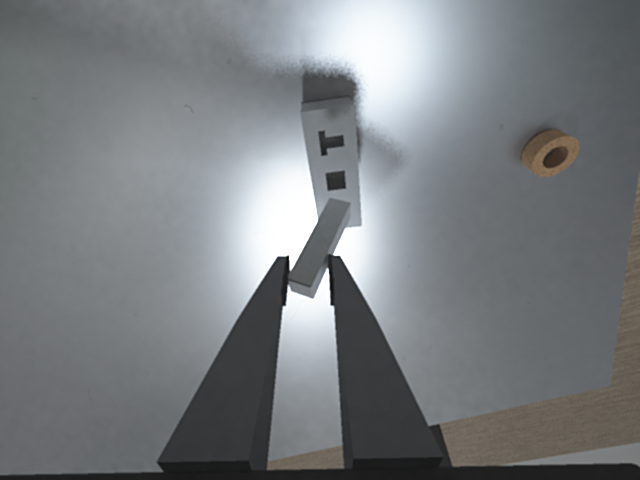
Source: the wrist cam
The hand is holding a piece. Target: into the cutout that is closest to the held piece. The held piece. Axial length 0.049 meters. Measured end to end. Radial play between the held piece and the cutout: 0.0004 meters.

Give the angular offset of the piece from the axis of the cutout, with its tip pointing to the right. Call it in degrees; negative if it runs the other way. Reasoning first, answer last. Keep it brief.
Tip at [340, 207]
30 mm back along its center line: [317, 254]
If it were straight, that would be at [346, 239]
The difference has a component of 31.6 px to the left
At about 2.36 px/mm, that's 31.6 / 2.36 = 13.4 mm
Its back end leans asin(13.4 / 30) = 27° that way, so its tip points to the right
Answer: 27

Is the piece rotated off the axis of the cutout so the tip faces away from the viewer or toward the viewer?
toward

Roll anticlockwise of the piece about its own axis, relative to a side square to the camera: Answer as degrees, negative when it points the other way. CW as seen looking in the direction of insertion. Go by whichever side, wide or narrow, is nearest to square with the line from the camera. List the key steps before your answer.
Across its tip, its midline runs from [331, 205] to [349, 209]
Square to the camera, that would run from [331, 202] to [349, 211]
So it's rolled about 18° anticlockwise
Answer: 18
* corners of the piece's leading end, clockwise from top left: [331, 197], [350, 202], [349, 216], [331, 211]
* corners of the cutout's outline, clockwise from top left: [325, 172], [344, 170], [346, 188], [327, 191]
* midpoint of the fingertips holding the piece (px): [309, 260]
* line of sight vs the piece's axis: 49°
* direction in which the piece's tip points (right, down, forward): [0.38, -0.75, 0.55]
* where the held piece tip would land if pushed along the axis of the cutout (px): [335, 180]
